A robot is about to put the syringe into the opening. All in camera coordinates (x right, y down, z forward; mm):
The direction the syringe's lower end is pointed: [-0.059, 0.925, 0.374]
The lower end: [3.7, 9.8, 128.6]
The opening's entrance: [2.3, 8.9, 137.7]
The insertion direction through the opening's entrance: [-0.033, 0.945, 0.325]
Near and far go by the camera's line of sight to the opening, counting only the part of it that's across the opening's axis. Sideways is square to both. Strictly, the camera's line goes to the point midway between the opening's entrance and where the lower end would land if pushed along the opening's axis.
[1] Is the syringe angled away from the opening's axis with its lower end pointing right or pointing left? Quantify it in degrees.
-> left, 2°

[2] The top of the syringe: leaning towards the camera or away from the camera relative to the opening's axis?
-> towards

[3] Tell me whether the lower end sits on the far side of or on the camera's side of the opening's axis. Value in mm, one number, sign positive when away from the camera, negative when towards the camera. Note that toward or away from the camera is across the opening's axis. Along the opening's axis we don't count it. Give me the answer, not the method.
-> -9

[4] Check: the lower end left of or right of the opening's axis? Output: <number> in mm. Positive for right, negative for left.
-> 2
